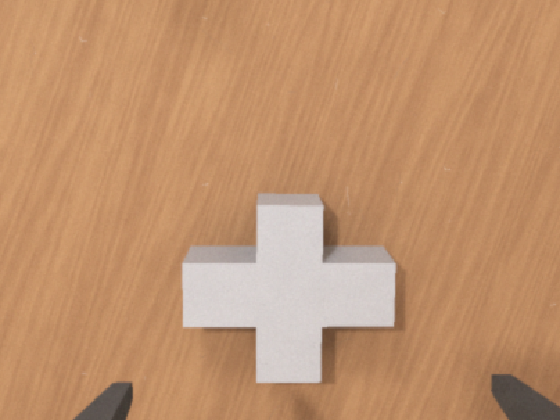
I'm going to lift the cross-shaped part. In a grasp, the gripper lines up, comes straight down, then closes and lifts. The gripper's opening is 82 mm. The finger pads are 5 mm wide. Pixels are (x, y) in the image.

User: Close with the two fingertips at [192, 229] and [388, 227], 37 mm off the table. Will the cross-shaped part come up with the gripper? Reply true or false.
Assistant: false
